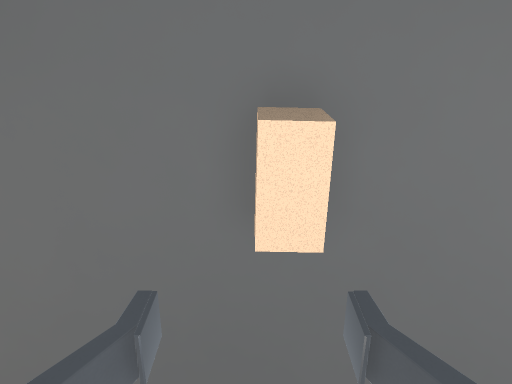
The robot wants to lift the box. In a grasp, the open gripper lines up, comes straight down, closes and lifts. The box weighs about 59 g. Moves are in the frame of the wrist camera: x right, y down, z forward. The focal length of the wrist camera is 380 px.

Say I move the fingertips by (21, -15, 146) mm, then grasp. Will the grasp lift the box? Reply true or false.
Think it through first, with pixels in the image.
Open fingertips: (237, 229) and (326, 229)
Their height above the table: 32 mm
Way in: clear.
The fingers overlap it by 23 mm from their tips.
Width at the pads: 47 mm
Once gripped, the pads press on it head-on.
Weight: about 59 g
Center of mass: (289, 177), 41 mm horizontally from the middle of where it's gripped
The pads can hold that.
Answer: true

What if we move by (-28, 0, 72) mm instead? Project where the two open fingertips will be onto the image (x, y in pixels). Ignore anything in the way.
(141, 271) and (262, 271)

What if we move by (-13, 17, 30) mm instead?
(148, 331) and (300, 331)

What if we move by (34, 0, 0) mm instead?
(255, 313) and (440, 313)

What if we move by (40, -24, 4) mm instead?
(271, 245) and (451, 246)

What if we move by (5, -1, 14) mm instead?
(181, 300) and (348, 300)

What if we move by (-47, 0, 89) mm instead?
(118, 265) and (230, 265)

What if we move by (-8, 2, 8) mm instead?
(143, 310) and (318, 310)

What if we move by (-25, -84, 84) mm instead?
(154, 120) and (268, 121)
